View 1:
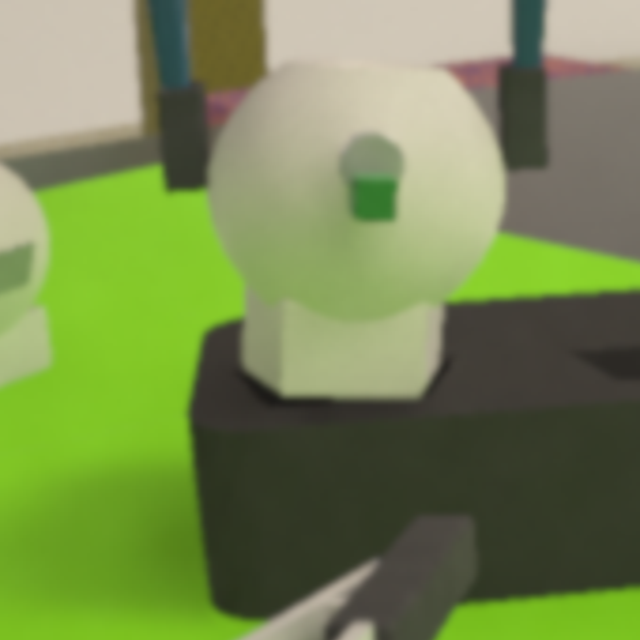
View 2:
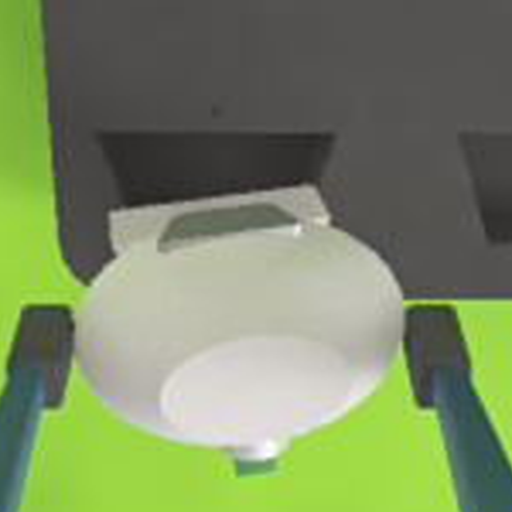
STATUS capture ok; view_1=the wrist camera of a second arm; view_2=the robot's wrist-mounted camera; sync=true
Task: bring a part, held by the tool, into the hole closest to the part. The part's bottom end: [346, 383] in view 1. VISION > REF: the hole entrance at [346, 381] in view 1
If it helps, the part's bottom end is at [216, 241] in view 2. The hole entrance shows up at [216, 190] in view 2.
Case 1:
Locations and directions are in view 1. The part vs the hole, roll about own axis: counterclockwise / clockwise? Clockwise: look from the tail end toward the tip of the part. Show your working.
Across its tip, its midline runs from [253, 382] to [437, 384]
Matched to the hole, that would run from [253, 379] to [438, 386]
So it's rolled about 5° counterclockwise
Answer: Counterclockwise
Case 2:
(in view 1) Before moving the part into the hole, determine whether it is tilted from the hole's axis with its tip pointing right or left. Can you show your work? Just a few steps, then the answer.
Tip at [346, 383]
30 mm back along its center line: [357, 191]
If it were straight, that would be at [333, 193]
The difference has a component of 23.2 px right
At about 6.63 px/mm, that's 23.2 / 6.63 = 3.5 mm
Its tail end leans asin(3.5 / 30) = 7° that way, so its tip points left
Answer: Left
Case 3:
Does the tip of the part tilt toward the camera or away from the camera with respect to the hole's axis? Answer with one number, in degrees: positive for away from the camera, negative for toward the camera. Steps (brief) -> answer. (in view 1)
If it were straight, the part would be seen about 71° from end-on
It's seen about 74° from end-on
Its tail end leans 74 - 71 = 3° away from the camera, so its tip points toward the camera
Answer: -3
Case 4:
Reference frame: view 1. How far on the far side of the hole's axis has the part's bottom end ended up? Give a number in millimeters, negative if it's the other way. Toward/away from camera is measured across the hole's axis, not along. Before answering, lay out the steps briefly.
View 1: tip at [346, 383], hole at [346, 381]
View 2: tip at [216, 241], hole at [216, 190]
Let g be the gap along the axis, d the offset away from view 1's camera, and s the offset to the right in view 1
s ≈ -0.1 mm
In view 1 it looks -0.3 mm out along the axis: 0.95 g + 0.32 d = -0.3
In view 2 it looks 7.9 mm out along the axis: 0.39 g - 0.92 d - 0.04 s = 7.9
Solving: g = 2.3 mm, d = -7.6 mm
Answer: -7.6
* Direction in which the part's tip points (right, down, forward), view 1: [-0.10, 0.96, 0.25]
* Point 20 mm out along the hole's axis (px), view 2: [214, 245]
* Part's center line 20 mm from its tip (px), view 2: [230, 293]
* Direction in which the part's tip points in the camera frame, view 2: [-0.12, -0.44, 0.89]
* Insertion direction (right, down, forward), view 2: [0.00, -0.49, 0.87]
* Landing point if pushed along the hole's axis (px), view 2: [216, 235]
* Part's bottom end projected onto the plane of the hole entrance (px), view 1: [347, 397]
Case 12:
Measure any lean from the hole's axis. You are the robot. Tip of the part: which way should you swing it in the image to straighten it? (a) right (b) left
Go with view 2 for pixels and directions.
a
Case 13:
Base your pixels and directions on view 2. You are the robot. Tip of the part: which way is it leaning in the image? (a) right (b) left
b
